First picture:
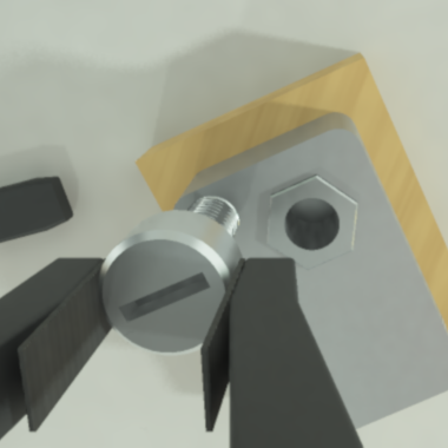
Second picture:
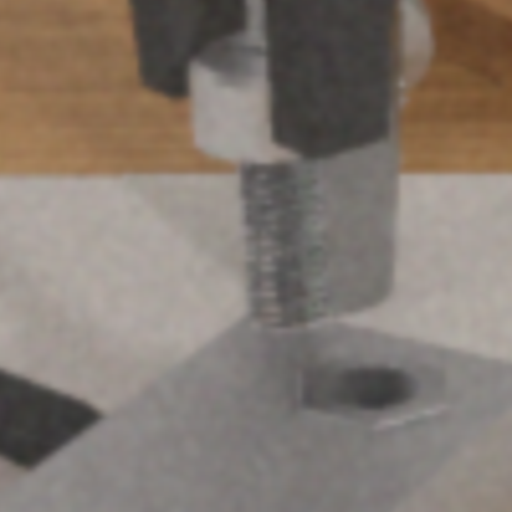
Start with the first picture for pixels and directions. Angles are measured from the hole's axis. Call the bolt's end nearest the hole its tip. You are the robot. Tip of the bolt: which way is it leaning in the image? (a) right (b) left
a
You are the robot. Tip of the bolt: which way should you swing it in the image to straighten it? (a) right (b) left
b
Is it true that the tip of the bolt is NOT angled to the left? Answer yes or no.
yes
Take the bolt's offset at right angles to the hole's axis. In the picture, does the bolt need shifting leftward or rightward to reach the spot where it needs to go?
It needs shifting rightward.
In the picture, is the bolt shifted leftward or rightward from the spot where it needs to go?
It's shifted leftward.
